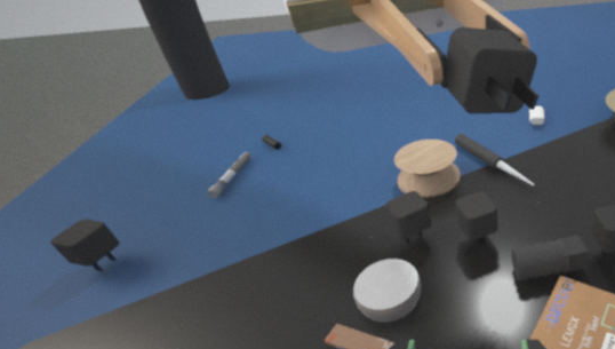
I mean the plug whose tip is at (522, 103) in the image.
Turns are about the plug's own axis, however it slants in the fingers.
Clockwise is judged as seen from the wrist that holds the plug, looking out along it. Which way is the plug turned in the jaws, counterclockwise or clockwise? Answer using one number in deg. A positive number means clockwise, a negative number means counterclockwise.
-15
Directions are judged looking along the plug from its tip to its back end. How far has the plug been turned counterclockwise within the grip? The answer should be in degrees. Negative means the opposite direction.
-15
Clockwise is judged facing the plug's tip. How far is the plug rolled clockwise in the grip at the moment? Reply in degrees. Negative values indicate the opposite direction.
15
